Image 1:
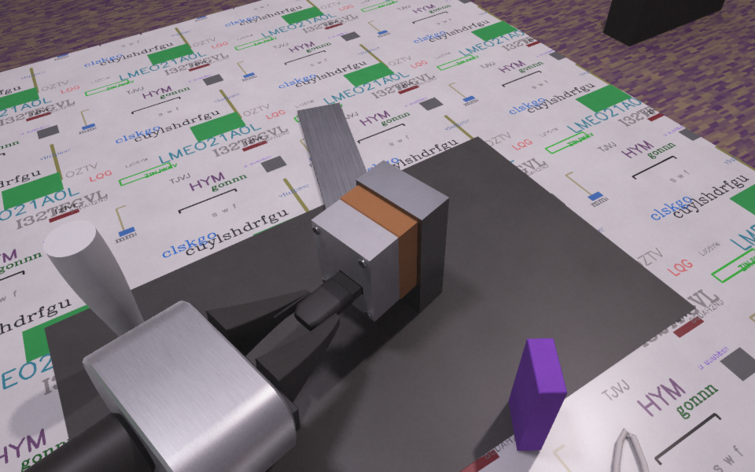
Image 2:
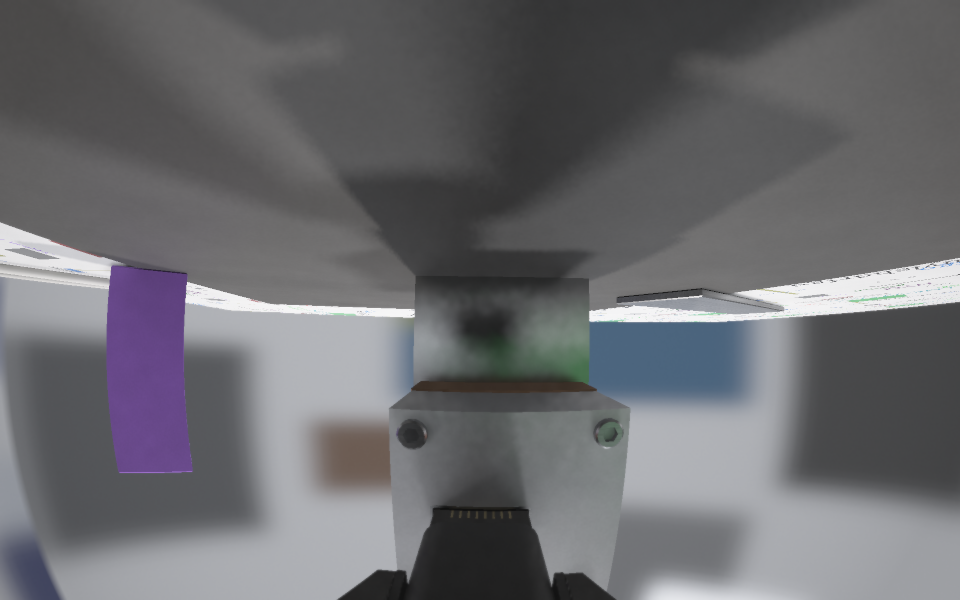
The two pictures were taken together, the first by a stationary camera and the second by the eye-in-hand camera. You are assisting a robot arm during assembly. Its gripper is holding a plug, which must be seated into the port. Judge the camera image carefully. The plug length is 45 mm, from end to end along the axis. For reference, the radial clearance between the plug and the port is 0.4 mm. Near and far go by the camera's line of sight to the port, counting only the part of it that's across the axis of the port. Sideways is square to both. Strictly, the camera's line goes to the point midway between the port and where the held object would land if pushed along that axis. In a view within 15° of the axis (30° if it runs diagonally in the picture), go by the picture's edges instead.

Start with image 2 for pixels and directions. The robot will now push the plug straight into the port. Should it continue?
Yes. It's lined up and straight, so push it straight in.

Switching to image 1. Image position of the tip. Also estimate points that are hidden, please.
(350, 282)

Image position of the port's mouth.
(351, 282)

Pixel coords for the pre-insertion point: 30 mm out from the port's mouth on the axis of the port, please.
(319, 308)

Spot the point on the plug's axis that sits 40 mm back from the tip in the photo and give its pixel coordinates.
(307, 317)

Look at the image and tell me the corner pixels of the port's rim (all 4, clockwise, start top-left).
(339, 269), (362, 286), (362, 294), (340, 277)

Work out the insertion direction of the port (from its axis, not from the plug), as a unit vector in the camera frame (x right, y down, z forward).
[0.69, -0.55, 0.47]

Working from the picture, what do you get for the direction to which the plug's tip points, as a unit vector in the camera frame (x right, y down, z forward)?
[0.69, -0.55, 0.47]

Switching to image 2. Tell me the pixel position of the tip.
(480, 524)

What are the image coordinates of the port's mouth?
(480, 524)

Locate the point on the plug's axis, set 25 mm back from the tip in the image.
(479, 589)

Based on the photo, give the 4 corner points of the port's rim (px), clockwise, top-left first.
(432, 507), (529, 508), (527, 538), (433, 537)

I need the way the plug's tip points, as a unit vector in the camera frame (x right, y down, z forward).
[0.01, 0.09, 1.00]

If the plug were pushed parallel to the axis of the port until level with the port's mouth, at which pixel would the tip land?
(480, 524)

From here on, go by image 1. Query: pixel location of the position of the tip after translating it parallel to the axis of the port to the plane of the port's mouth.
(350, 282)
